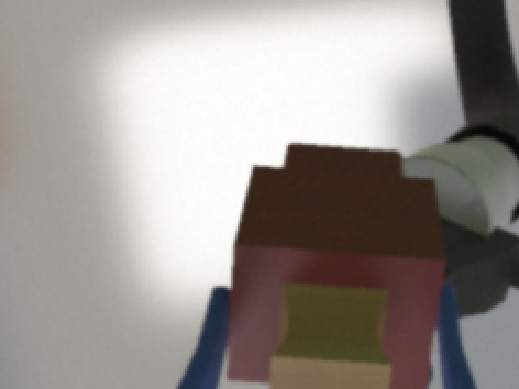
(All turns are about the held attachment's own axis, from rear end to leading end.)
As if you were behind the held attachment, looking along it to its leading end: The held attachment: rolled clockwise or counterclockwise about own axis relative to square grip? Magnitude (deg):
Clockwise, 5 degrees

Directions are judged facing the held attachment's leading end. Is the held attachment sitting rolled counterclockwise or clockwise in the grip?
Counterclockwise

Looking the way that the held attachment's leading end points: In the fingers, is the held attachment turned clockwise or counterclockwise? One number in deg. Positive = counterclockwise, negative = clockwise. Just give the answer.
-5

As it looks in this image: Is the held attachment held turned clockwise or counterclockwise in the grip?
Clockwise

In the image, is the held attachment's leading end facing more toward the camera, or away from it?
Away
